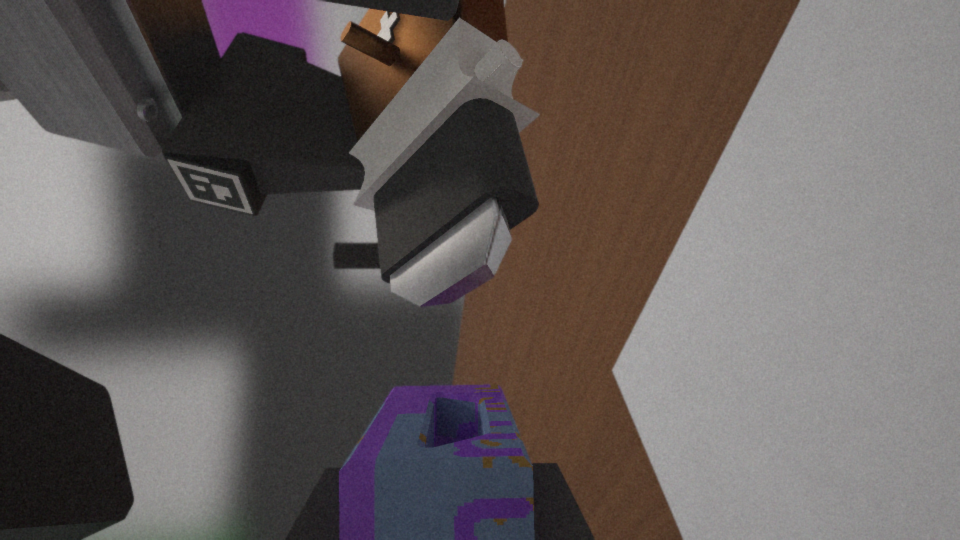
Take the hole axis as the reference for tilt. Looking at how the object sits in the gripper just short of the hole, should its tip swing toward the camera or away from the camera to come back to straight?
Its tip should swing 23° away from the camera.
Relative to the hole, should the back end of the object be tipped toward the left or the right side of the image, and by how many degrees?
Toward the right side, 9 degrees
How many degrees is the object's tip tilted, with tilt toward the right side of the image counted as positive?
9°
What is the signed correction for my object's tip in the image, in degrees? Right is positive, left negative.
-9°
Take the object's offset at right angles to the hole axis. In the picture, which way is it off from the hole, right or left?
right
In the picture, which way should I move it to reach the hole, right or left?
left
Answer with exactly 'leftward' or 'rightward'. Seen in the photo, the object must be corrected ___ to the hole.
leftward
